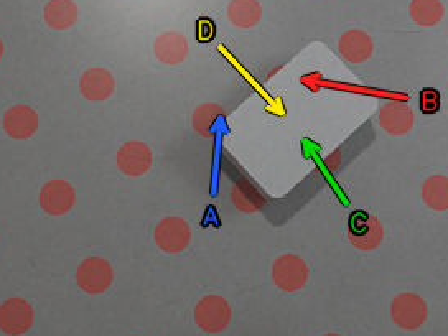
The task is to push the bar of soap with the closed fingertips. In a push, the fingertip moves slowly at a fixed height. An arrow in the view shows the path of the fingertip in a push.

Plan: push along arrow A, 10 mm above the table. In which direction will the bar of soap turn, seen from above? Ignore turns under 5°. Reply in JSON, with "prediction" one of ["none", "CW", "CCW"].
{"prediction": "CW"}
